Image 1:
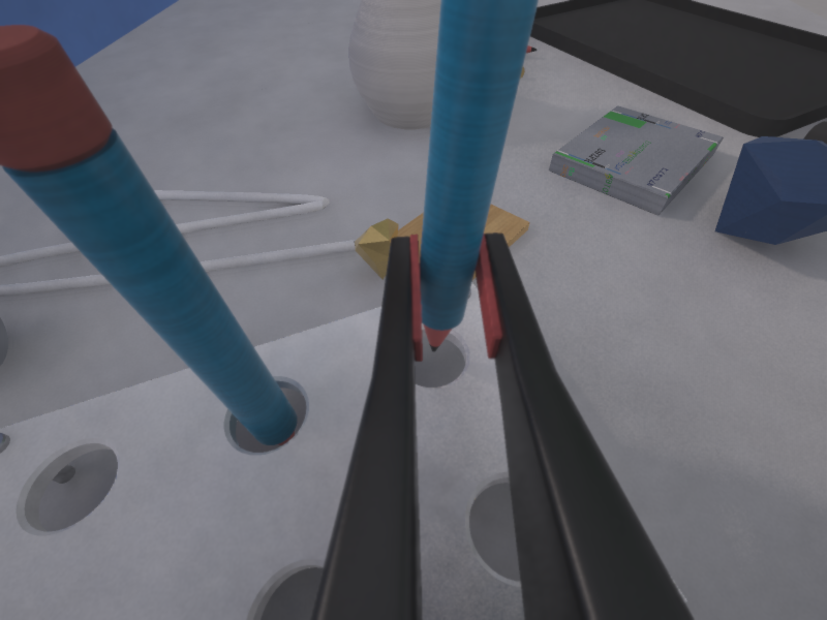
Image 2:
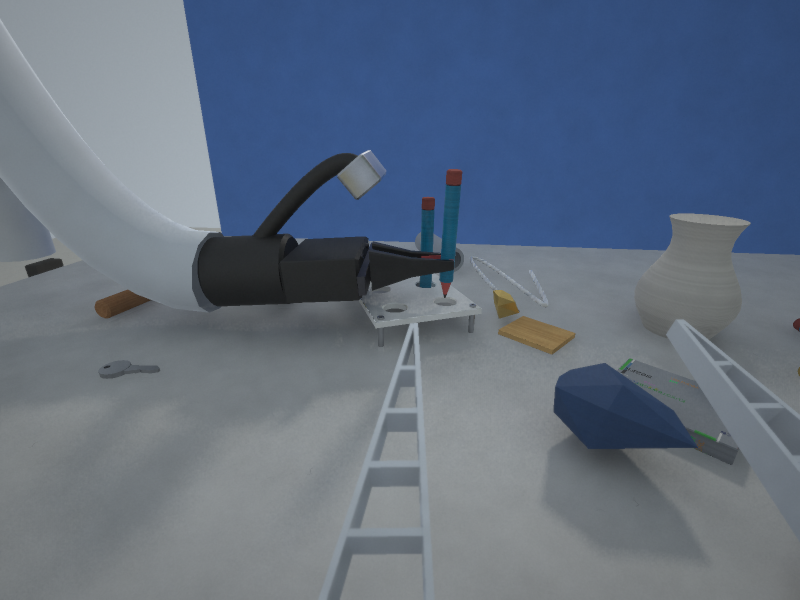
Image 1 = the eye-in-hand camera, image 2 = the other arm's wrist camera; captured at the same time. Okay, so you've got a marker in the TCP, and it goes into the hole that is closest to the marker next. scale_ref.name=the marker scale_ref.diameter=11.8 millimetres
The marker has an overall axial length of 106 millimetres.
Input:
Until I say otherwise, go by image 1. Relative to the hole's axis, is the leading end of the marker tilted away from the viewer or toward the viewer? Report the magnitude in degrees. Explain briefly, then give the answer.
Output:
If it were straight, the marker would be seen about 33° from end-on
It's seen about 34° from end-on
Its top leans 34 - 33 = 1° away from the viewer, so its leading end points toward the viewer
So: Toward, 1 deg

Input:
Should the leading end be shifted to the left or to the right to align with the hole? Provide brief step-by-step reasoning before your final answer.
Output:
Leading end at [433, 350], hole at [431, 354]
Gap along the axis ≈ 3.4 mm
Pushed straight in, it lands at [433, 356]
Its miss has a component of 2.4 px to the right
Scale that way ≈ 3.57 px/mm
Offset = 2.4 / 3.57 = 0.7 mm
So: Left

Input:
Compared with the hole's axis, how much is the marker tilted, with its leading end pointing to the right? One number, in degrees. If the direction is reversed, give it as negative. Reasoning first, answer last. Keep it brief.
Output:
Leading end at [433, 350]
50 mm back along its center line: [459, 189]
If it were straight, that would be at [434, 192]
The difference has a component of 24.8 px to the right
At about 5.75 px/mm, that's 24.8 / 5.75 = 4.3 mm
Its top leans asin(4.3 / 50) = 5° that way, so its leading end points to the left
So: -5

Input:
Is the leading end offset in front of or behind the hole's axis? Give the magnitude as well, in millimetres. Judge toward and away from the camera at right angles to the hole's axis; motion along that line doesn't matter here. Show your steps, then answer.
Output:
Image 1: leading end at [433, 350], hole at [431, 354]
Image 2: leading end at [444, 297], hole at [445, 301]
Let g be the gap along the axis, d the offset away from image 1's camera, and s the offset to the right in image 1
s ≈ 0.7 mm
In image 1 it looks 1.2 mm out along the axis: 0.54 g + 0.84 d = 1.2
In image 2 it looks 2.9 mm out along the axis: 0.93 g + 0.02 d - 0.37 s = 2.9
Solving: g = 3.4 mm, d = -0.8 mm
So: In front, 0.8 mm
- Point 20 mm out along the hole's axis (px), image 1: [431, 309]
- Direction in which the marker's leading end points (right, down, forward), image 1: [-0.05, 0.64, 0.77]
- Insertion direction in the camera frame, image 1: [0.04, 0.63, 0.78]
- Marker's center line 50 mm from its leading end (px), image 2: [449, 242]
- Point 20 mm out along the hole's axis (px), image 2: [446, 279]
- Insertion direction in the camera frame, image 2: [-0.01, 0.93, 0.37]
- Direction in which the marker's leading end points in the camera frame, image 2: [-0.02, 0.89, 0.45]
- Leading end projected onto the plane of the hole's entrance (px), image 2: [444, 301]
